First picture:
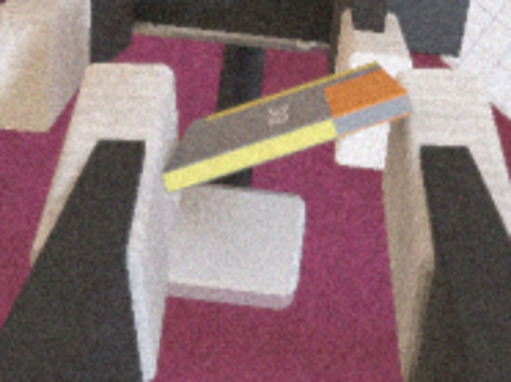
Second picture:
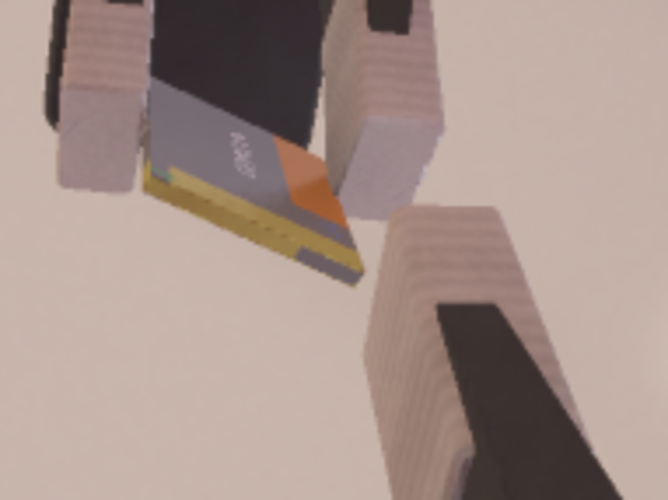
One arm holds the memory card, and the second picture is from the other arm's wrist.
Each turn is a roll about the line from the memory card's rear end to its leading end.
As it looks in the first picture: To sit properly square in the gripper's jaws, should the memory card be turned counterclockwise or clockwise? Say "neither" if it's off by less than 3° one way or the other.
clockwise

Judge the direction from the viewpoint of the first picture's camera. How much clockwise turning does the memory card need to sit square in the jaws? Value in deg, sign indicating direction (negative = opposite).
+20

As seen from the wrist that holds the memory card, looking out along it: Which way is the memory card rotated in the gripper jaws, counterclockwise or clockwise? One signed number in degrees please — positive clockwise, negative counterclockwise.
-20

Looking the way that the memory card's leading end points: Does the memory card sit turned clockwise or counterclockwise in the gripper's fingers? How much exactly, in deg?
20° counterclockwise
